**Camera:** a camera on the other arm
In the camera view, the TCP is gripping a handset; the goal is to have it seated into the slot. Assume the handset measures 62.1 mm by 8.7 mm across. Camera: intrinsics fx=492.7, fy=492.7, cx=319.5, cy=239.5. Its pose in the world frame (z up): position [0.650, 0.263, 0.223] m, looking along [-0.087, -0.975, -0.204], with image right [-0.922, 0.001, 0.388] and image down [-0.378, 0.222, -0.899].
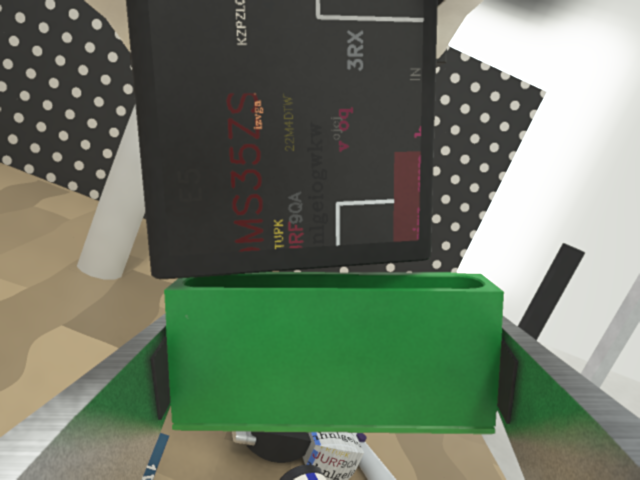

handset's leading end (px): (297, 265)
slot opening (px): (332, 280)
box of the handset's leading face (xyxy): [156, 253, 428, 278]
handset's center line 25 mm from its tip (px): (294, 151)
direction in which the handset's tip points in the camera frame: [0.02, 0.98, 0.20]
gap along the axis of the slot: 3.0 mm
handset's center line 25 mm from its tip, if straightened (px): (296, 151)
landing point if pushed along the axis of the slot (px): (297, 278)
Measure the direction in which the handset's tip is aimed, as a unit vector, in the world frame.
[-0.41, 0.02, -0.91]
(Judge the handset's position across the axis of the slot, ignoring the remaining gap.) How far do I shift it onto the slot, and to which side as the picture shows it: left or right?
7.7 mm to the right
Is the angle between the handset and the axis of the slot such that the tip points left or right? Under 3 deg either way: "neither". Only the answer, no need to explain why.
neither
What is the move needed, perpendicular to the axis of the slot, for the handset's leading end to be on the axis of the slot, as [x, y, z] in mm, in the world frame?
[-7.1, 2.2, 3.1]
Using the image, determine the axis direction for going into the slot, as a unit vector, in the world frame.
[-0.39, 0.05, -0.92]
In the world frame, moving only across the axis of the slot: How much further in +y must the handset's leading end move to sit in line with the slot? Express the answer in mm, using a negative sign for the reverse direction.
2.2
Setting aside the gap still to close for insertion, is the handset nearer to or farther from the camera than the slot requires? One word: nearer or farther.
farther
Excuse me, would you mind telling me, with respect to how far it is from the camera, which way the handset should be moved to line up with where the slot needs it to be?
Nearer the camera
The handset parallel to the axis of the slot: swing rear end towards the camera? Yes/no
no
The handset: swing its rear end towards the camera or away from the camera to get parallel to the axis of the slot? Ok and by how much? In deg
2 deg away
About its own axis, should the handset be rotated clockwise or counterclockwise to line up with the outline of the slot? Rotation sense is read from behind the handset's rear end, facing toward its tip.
clockwise
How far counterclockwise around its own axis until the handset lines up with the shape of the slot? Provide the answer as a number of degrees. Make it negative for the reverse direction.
-13
